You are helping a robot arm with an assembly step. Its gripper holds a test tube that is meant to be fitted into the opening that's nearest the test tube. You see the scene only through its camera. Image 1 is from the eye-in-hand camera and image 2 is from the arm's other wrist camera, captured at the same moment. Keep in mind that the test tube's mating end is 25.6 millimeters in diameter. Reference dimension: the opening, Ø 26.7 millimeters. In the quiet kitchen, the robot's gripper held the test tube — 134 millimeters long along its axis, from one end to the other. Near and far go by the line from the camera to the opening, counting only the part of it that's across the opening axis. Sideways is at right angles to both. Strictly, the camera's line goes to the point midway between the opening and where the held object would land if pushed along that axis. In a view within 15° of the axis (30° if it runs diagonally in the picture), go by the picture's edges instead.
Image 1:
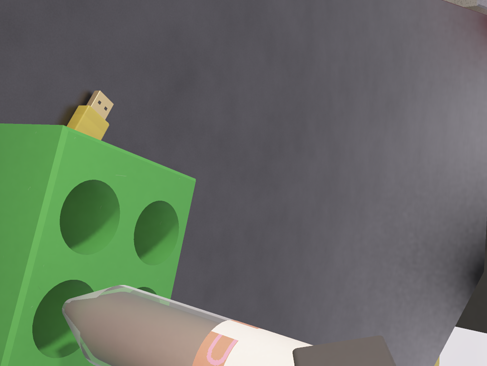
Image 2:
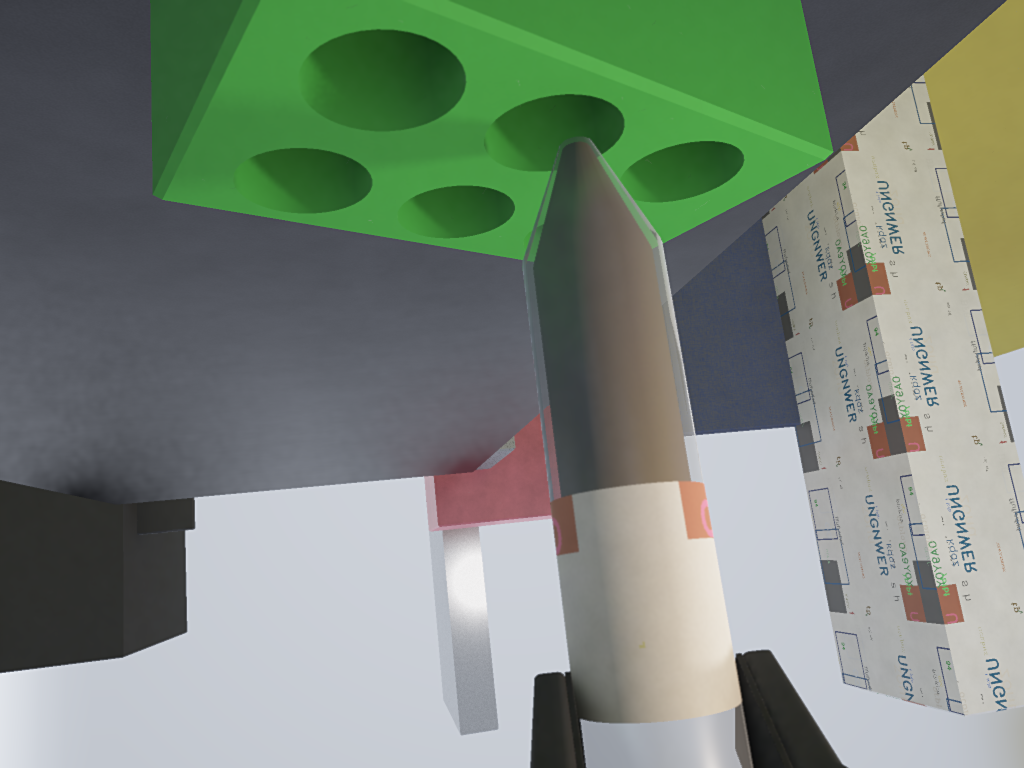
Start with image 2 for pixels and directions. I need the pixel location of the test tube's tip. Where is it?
(575, 146)

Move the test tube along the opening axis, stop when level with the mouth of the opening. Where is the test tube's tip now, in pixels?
(574, 137)

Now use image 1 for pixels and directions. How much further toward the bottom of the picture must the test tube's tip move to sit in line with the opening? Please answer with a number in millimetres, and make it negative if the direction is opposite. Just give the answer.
3.6

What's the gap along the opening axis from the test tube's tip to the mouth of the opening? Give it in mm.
1.7 mm

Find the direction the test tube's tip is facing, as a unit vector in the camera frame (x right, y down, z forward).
[-0.80, -0.10, 0.59]

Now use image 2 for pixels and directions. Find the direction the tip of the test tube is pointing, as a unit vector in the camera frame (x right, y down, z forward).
[-0.10, -0.96, 0.25]

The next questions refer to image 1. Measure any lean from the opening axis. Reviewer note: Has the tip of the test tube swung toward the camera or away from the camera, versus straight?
The tip has swung 2° away from the camera.

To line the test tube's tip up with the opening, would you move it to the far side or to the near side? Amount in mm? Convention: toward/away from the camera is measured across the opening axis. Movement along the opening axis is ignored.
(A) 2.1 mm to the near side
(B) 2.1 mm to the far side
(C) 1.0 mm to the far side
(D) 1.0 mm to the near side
B

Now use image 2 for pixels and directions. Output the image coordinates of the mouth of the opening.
(554, 136)

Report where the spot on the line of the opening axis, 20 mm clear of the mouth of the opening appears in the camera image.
(567, 235)

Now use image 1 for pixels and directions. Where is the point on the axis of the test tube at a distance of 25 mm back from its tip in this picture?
(118, 327)

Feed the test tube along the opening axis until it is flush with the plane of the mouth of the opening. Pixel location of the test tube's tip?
(66, 306)

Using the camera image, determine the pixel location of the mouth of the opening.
(66, 318)

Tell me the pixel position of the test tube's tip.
(70, 307)

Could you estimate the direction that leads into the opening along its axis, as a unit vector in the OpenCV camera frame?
[-0.83, -0.08, 0.55]

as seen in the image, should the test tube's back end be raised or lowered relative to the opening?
it should be raised.

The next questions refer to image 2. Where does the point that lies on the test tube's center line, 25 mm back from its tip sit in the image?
(593, 267)

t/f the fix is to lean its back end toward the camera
false

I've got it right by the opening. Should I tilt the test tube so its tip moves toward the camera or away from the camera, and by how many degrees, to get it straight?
Tip toward the camera, 3°
